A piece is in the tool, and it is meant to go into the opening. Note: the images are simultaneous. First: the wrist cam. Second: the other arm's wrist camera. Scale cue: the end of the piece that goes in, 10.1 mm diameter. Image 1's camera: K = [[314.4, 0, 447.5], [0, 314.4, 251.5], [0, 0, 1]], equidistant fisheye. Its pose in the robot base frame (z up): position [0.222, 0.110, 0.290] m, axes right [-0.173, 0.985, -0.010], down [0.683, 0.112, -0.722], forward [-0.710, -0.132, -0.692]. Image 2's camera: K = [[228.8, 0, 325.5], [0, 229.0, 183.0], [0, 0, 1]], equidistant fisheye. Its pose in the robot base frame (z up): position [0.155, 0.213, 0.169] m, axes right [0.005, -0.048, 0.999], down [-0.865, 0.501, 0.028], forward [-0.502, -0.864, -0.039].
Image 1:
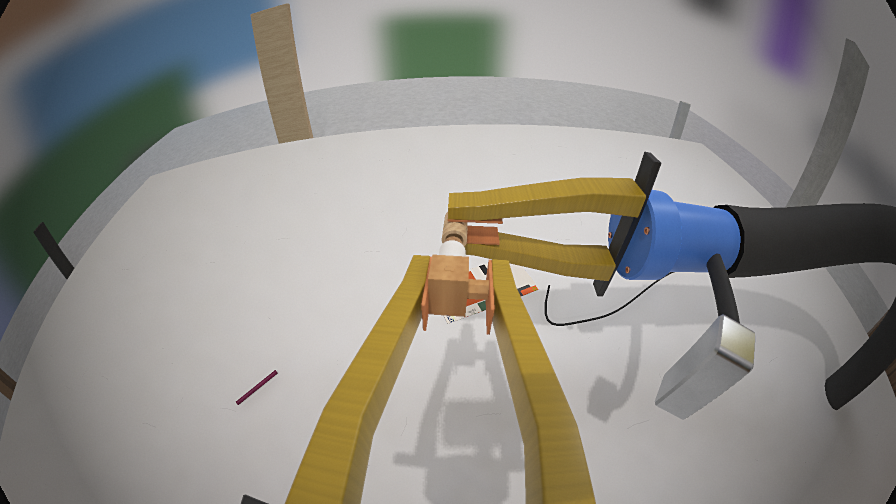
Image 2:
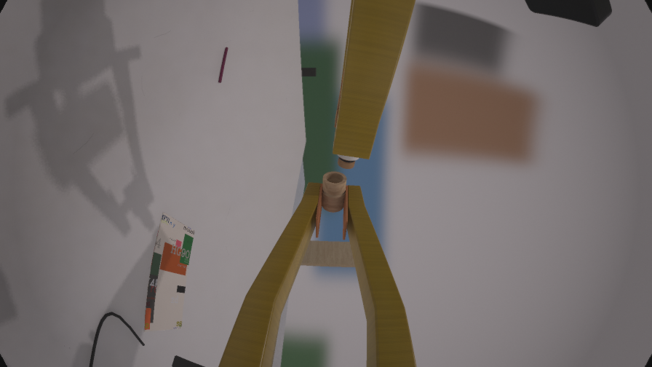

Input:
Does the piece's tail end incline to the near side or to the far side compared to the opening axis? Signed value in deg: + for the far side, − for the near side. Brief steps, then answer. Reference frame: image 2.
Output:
If it were straight, the piece would be seen about 59° from end-on
It's seen about 60° from end-on
Its tail end leans 60 - 59 = 1° to the far side, so its tip points to the near side
Answer: +1
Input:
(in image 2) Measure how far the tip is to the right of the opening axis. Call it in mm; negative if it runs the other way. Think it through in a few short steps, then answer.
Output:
Tip at (345, 164), opening at (334, 177)
Gap along the axis ≈ 10.1 mm
Pushed straight in, it lands at (344, 178)
Its miss has a component of 9.6 px right
Scale that way ≈ 1.61 px/mm
Offset = 9.6 / 1.61 = 6.0 mm
Answer: +6.0
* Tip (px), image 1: (453, 243)
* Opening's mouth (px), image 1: (454, 240)
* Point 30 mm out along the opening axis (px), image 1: (450, 277)
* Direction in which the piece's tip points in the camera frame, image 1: [0.07, -0.58, 0.81]
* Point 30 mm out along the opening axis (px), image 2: (337, 133)
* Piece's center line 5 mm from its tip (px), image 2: (347, 157)
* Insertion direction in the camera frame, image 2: [-0.04, 0.81, 0.59]
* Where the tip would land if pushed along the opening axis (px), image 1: (454, 232)
